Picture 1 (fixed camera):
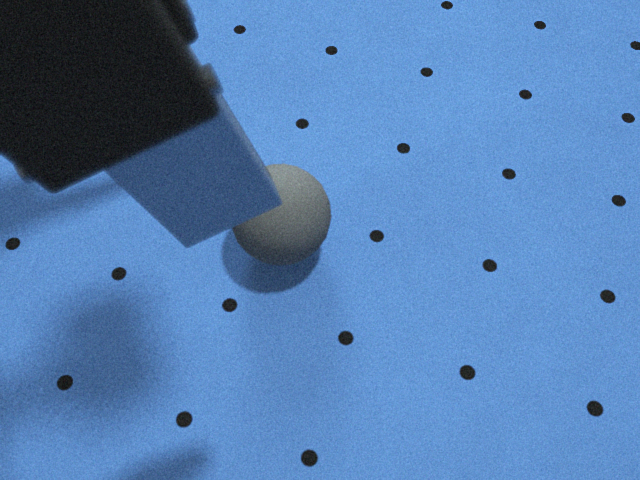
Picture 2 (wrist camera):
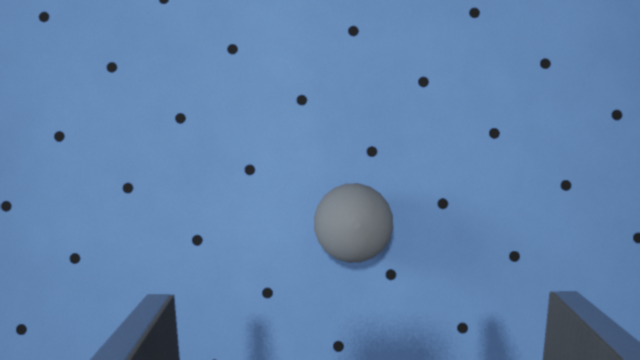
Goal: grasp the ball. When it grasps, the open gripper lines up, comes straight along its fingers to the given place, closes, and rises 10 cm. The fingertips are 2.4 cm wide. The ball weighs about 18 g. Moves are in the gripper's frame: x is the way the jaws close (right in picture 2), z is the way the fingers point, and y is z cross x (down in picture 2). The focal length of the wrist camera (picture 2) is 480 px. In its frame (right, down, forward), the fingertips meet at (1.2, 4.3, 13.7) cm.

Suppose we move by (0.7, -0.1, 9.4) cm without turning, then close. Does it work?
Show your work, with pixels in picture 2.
Open fingertips: (249, 225) and (470, 223)
Their height above the table: 2.4 cm
Way in: clear.
The fingers overlap it by 1.5 cm from their tips.
Width at the pads: 3.6 cm
Once gripped, the pads press on it about 10° from head-on.
Weight: about 18 g
Center of mass: (353, 222)
The pads can hold that.
Answer: Yes
